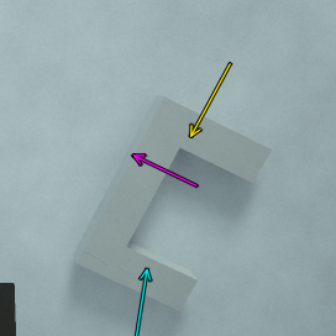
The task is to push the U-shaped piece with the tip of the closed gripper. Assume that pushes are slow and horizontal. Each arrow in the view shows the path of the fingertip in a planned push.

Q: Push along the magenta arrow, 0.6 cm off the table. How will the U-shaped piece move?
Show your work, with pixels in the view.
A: The push goes from [196, 185] to [133, 155].
In the view, it goes mostly left.
The center of mass is at [157, 198].
The push's line passes above the center of mass.
Pushing left, above the center of mass, turns it counterclockwise.
Answer: It slides, and turns counterclockwise by about 25° (seen from above).
